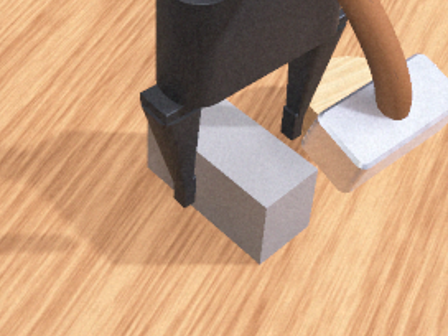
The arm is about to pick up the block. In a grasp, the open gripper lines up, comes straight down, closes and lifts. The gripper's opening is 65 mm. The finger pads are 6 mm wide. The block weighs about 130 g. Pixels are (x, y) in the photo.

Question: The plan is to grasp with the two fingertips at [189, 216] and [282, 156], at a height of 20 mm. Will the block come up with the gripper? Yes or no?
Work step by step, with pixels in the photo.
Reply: Way in: clear.
The fingers overlap it by 26 mm from their tips.
Width at the pads: 37 mm
Once gripped, the pads press on it head-on.
Weight: about 130 g
Center of mass: [227, 168], 10 mm horizontally from the middle of where it's gripped
The pads can hold that.
Answer: Yes
